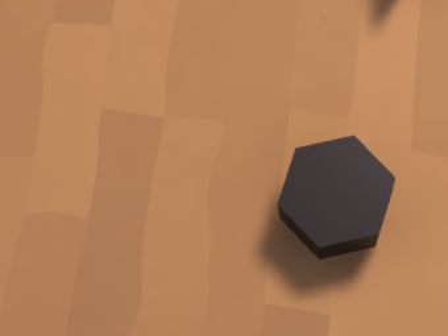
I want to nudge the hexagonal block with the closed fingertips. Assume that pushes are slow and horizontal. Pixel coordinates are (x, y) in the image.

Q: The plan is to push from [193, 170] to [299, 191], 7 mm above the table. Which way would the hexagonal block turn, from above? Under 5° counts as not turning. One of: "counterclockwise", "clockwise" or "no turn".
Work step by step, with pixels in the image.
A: In the image, it goes mostly right.
The center of mass is at [336, 198].
The push's line passes through the center of mass.
Pushing right, through the center of mass, slides it with almost no turn.
Answer: no turn
